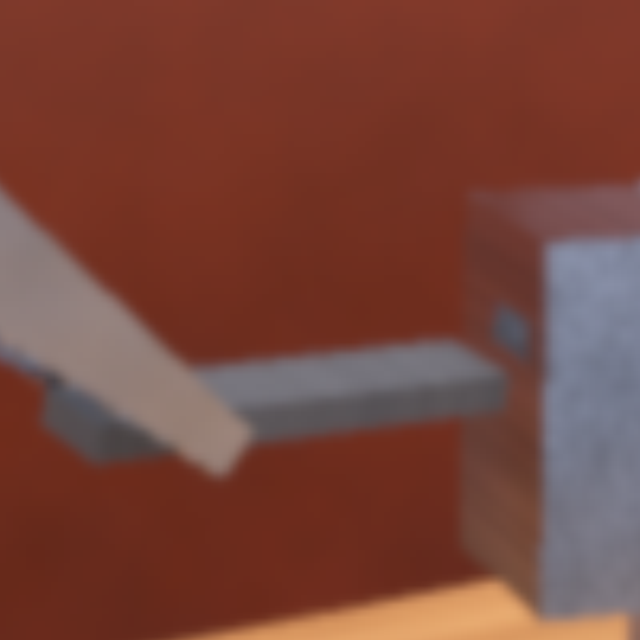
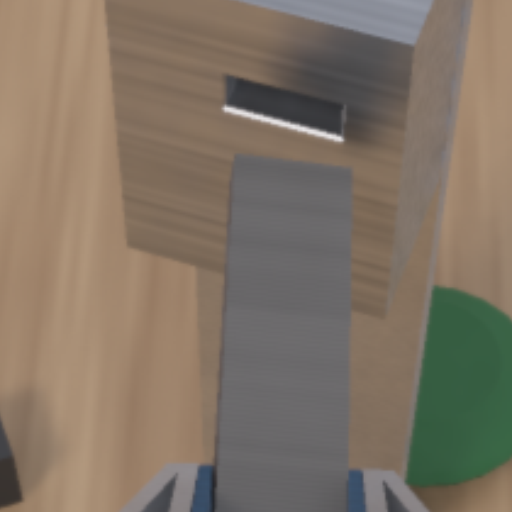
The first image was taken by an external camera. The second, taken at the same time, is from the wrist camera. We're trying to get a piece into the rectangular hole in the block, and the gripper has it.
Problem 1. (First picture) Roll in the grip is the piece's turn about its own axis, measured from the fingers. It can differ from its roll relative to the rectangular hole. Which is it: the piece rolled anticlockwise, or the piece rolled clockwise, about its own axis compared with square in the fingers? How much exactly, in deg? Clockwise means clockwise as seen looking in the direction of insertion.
8 degrees clockwise

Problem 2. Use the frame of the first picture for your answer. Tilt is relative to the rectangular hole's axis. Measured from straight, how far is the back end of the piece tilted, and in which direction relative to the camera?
17°, toward the camera

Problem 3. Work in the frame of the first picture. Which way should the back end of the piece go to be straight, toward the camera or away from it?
Away from the camera, by 17°.

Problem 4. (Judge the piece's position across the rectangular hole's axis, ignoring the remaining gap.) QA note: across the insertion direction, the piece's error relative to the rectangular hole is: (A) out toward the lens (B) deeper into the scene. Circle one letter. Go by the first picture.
A

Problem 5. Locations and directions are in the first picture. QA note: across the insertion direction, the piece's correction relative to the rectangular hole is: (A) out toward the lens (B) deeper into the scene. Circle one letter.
B

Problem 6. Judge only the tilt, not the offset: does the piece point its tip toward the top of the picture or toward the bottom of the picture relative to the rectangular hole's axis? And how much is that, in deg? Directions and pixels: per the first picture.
3 degrees up

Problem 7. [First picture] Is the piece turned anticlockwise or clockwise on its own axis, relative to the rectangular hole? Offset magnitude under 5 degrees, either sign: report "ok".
Clockwise

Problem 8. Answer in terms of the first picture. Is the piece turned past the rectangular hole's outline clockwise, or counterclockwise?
clockwise
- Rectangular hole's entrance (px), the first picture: (511, 332)
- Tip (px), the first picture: (477, 374)
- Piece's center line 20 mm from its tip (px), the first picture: (319, 394)
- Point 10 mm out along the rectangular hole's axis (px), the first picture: (423, 337)
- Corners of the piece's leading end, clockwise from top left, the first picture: (450, 340), (509, 374), (504, 410), (446, 374)
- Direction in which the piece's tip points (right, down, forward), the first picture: [0.79, -0.04, 0.62]
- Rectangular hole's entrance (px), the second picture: (282, 107)
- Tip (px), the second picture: (290, 174)
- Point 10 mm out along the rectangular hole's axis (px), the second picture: (248, 183)
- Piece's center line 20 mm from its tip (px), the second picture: (284, 339)
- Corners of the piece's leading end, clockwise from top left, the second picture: (234, 153), (352, 167), (344, 195), (229, 181)
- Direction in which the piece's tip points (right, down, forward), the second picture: [0.04, -0.86, 0.51]
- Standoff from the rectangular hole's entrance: 4.5 mm
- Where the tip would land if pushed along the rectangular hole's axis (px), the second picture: (305, 140)
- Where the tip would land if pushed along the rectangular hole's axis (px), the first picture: (517, 372)
